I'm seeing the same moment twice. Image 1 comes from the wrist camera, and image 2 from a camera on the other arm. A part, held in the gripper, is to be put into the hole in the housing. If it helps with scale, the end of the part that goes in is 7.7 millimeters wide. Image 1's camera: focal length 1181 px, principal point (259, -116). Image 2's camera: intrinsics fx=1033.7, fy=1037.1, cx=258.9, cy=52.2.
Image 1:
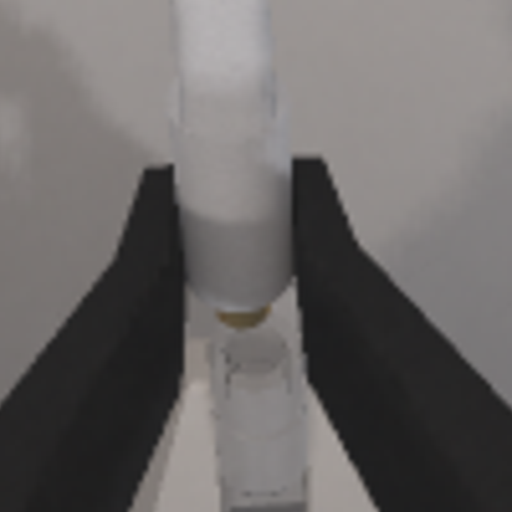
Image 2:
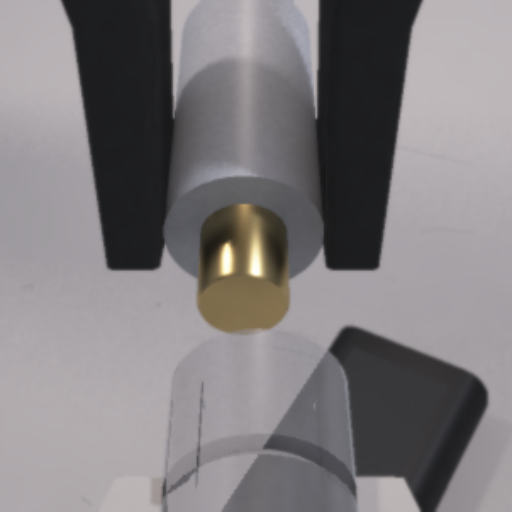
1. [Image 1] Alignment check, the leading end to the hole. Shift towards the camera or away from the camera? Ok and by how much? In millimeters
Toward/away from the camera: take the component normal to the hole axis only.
0.0 mm
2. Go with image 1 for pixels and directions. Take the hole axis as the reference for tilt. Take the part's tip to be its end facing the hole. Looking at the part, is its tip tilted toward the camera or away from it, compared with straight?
away
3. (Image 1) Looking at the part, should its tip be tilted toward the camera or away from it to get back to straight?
toward
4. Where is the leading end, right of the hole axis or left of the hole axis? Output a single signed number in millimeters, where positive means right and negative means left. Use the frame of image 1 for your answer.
-1.3
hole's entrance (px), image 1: (255, 349)
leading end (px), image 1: (243, 305)
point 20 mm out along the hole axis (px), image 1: (249, 242)
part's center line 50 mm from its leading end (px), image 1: (220, 14)
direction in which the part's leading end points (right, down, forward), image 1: [0.04, 0.84, 0.54]
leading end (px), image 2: (243, 306)
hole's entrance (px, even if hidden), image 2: (259, 391)
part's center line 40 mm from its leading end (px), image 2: (246, 27)
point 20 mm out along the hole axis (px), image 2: (259, 214)
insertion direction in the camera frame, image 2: [0.00, 0.53, -0.85]
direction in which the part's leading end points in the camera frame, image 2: [0.00, 0.59, -0.81]
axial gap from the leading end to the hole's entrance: 8.6 mm
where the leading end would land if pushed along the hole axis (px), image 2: (241, 390)
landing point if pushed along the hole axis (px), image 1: (246, 350)
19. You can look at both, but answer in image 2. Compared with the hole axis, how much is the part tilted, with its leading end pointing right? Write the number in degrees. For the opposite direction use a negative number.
0
